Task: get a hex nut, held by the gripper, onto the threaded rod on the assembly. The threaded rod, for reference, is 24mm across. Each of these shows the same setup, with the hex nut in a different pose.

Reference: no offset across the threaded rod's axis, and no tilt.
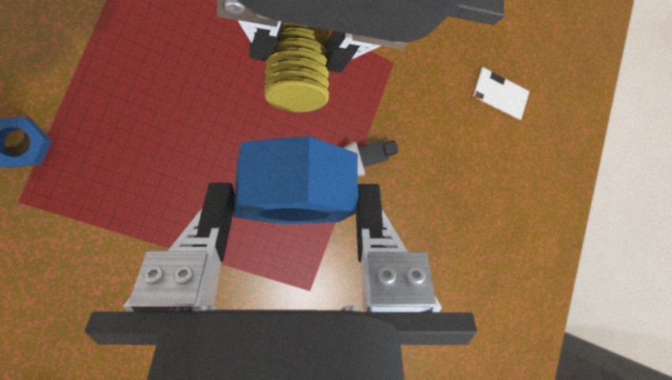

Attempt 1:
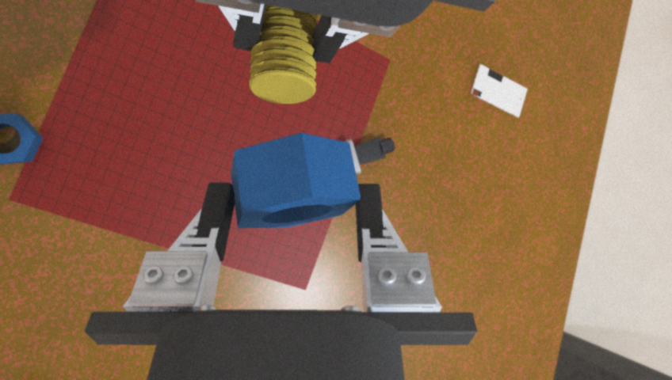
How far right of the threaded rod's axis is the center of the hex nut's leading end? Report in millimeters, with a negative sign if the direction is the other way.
2.8
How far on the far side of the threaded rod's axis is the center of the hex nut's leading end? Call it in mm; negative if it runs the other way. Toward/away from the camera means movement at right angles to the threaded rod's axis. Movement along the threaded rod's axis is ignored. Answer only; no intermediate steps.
4.7
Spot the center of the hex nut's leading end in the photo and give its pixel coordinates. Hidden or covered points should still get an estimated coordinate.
x=288, y=158
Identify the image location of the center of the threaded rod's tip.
x=282, y=90

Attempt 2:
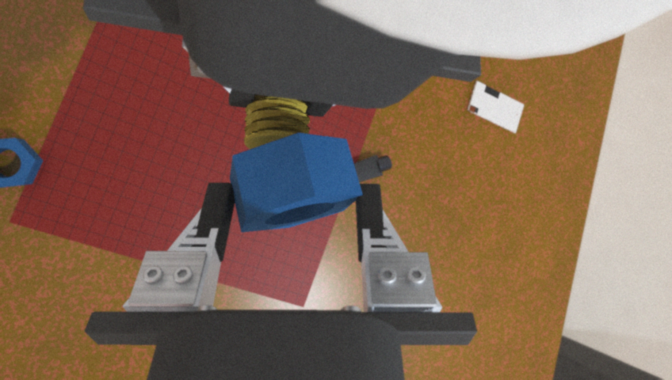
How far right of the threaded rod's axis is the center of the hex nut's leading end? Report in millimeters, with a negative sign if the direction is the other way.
3.5
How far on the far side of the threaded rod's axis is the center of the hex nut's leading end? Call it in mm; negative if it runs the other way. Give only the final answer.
-3.8
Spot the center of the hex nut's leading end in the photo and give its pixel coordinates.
x=286, y=158
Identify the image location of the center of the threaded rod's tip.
x=276, y=146

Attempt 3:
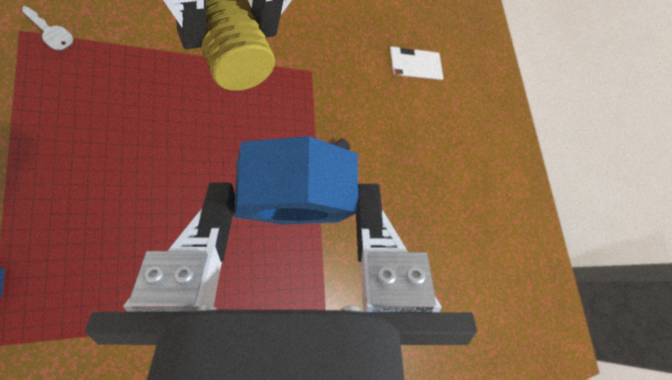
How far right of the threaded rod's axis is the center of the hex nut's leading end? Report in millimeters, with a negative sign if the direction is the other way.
3.7
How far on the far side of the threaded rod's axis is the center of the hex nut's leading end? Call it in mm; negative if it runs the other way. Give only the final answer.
6.6
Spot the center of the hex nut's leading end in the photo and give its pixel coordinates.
x=295, y=157
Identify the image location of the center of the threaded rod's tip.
x=245, y=70

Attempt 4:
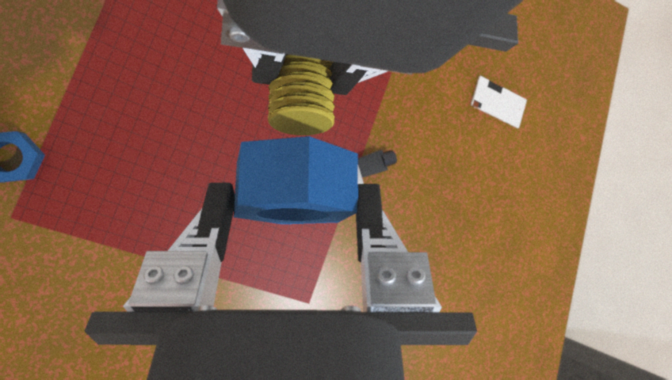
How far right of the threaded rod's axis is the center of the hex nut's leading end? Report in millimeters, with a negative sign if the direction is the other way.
-2.0
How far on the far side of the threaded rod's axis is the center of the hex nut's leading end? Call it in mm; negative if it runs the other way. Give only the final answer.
2.4
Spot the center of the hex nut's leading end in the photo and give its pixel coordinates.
x=295, y=157
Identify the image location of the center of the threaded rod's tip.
x=301, y=124

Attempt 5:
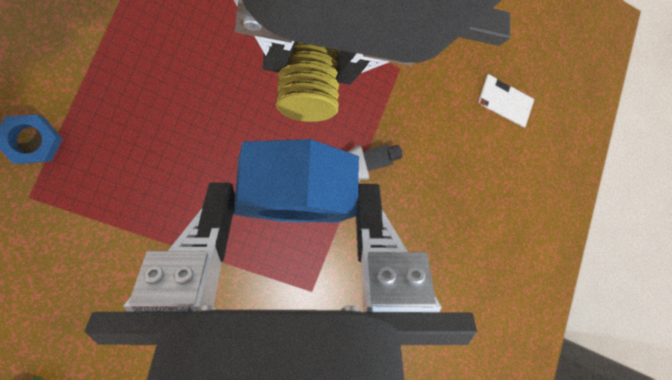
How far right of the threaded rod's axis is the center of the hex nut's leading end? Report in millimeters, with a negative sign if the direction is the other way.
-3.1
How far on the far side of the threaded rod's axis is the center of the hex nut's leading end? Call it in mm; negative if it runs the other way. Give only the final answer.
-6.1
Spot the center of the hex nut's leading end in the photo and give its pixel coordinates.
x=296, y=157
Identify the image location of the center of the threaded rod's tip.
x=307, y=110

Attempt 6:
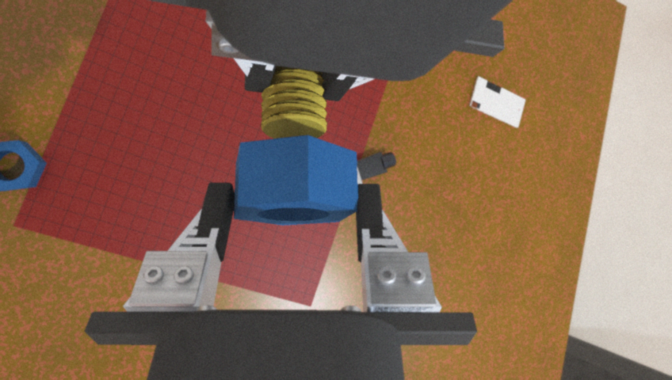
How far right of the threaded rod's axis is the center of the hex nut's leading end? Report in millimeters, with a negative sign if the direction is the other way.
0.0
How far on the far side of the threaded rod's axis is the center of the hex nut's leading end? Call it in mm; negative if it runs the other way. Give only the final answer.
0.0
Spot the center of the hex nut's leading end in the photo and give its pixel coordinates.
x=294, y=157
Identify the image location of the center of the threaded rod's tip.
x=294, y=130

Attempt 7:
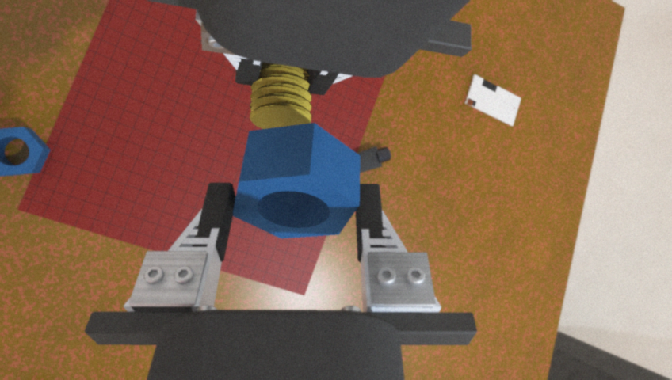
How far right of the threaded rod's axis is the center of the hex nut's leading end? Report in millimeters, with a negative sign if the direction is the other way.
7.2
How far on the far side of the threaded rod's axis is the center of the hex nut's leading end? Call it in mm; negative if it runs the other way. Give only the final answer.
-6.4
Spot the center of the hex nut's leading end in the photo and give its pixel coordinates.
x=299, y=161
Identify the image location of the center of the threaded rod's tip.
x=280, y=121
